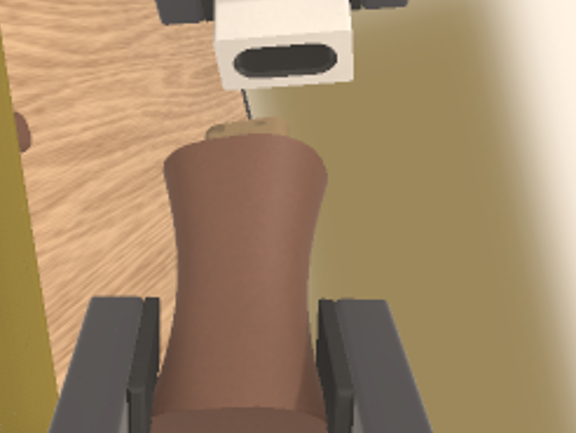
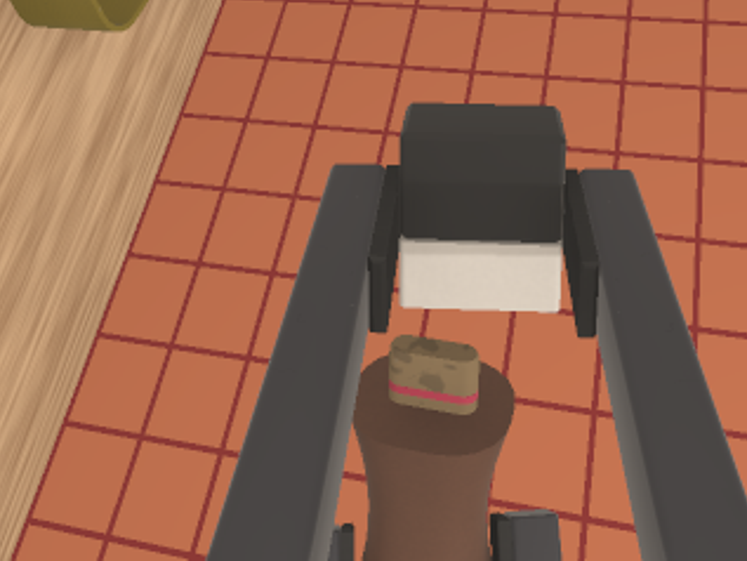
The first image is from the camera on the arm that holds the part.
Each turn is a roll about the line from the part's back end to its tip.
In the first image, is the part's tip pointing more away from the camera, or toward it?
away
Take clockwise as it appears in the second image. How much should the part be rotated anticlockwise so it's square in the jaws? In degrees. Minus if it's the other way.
18
